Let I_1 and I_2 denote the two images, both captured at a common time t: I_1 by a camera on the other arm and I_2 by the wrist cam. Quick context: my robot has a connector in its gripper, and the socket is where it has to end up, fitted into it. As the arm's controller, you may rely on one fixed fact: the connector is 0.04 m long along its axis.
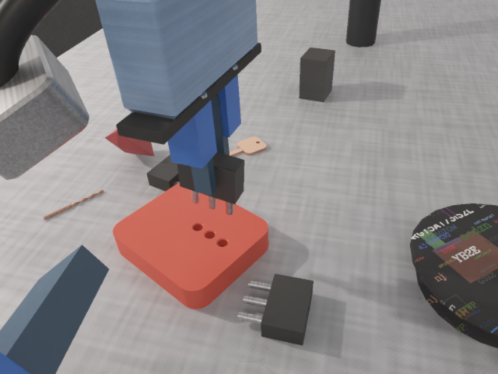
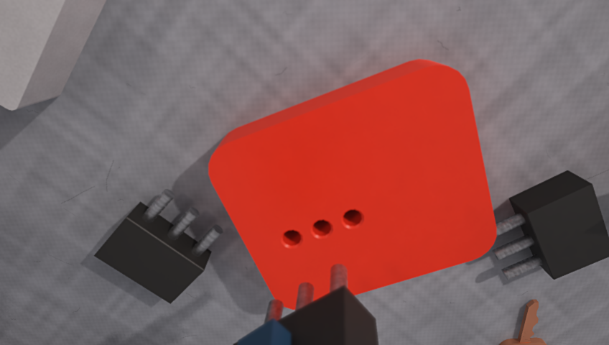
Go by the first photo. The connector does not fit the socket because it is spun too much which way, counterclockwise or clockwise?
counterclockwise

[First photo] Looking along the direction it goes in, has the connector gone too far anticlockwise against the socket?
Yes

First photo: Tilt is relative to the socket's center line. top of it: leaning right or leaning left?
right

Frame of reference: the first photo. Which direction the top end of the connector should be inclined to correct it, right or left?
It should be inclined to the left.

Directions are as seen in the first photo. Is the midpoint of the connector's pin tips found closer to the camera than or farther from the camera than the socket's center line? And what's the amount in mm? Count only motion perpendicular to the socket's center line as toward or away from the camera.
closer, 4.9 mm

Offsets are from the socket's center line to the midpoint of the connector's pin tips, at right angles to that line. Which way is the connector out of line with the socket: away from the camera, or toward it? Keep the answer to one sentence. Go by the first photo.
It is out of line toward the camera.

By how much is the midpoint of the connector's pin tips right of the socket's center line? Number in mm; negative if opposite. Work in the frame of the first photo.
+4.2

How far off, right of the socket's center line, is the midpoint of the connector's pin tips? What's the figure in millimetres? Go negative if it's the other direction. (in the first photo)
+4.2

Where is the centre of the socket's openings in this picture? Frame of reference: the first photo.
(210, 234)

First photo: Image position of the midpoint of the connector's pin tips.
(212, 206)

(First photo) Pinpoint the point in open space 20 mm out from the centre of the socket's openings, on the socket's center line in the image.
(206, 212)

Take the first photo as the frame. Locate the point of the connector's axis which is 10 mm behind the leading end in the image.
(212, 195)

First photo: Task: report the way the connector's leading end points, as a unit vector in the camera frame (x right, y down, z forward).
[-0.03, 0.73, 0.68]

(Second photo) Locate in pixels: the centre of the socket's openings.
(321, 229)

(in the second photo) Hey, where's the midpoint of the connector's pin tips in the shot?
(306, 288)

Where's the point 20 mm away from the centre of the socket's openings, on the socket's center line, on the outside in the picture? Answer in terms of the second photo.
(324, 263)

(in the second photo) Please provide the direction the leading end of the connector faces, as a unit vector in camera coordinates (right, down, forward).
[0.09, -0.42, 0.90]

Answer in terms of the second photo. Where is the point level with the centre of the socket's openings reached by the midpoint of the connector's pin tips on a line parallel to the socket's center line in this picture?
(305, 234)

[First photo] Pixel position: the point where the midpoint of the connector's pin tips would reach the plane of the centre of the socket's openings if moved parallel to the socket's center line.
(216, 238)
